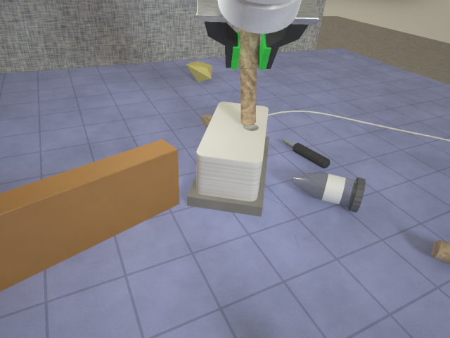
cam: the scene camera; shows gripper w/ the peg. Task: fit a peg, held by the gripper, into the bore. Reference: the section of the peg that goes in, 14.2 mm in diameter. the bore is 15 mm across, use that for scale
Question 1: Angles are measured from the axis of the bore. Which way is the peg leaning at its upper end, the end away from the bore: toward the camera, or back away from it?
Back away from it

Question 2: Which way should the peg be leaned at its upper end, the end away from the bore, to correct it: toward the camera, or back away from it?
Toward the camera

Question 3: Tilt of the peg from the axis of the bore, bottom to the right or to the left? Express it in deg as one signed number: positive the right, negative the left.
5

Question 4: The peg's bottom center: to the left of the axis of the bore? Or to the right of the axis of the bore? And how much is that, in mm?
Left, 2.9 mm

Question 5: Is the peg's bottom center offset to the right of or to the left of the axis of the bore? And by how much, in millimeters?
Left, 2.9 mm

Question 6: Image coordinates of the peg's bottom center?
[248, 123]

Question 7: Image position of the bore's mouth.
[250, 127]

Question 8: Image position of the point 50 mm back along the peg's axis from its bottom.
[248, 69]

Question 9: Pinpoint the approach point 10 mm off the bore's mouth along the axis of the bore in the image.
[252, 117]

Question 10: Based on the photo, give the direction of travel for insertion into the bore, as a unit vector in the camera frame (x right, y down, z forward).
[-0.05, 0.83, 0.56]

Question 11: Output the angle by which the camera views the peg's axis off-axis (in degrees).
72°

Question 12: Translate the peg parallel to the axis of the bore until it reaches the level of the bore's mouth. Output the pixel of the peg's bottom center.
[248, 126]

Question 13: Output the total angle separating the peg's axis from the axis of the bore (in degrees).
9°
